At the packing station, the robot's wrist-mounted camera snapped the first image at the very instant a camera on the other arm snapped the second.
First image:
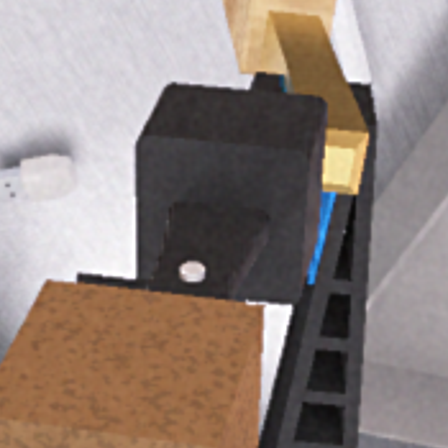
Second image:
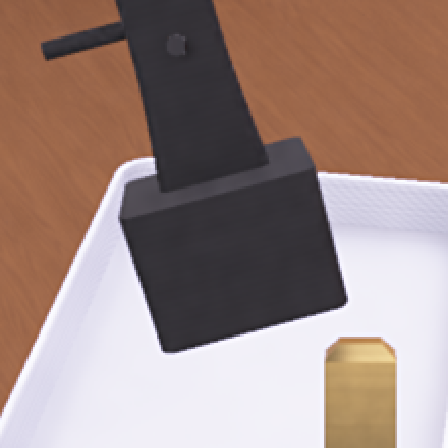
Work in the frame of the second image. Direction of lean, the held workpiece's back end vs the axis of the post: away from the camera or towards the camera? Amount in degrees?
Towards, 9.1 degrees
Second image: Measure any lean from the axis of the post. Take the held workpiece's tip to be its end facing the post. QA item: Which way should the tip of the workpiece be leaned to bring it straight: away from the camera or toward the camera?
The tip should be leaned 9.1° toward the camera.
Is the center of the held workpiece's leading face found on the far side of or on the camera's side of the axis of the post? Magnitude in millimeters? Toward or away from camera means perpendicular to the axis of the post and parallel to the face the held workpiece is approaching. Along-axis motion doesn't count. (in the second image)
Far side, 0.5 mm
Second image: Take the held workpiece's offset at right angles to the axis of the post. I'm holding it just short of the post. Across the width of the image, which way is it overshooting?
To the left.
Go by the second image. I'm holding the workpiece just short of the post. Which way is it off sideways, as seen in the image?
Left.
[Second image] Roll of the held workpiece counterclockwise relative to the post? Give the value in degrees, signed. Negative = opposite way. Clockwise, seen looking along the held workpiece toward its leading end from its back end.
6.1
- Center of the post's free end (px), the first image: [333, 165]
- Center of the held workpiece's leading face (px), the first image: [242, 165]
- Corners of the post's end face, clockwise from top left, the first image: [318, 145], [355, 149], [348, 185], [312, 181]
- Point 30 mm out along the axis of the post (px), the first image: [372, 276]
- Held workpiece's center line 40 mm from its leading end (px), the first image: [156, 377]
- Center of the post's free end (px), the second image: [360, 340]
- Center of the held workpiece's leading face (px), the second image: [252, 305]
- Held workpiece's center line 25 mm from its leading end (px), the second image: [172, 27]
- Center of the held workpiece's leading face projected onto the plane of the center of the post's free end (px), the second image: [252, 340]
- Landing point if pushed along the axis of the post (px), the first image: [239, 155]
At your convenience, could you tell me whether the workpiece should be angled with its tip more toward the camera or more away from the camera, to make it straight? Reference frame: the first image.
Away
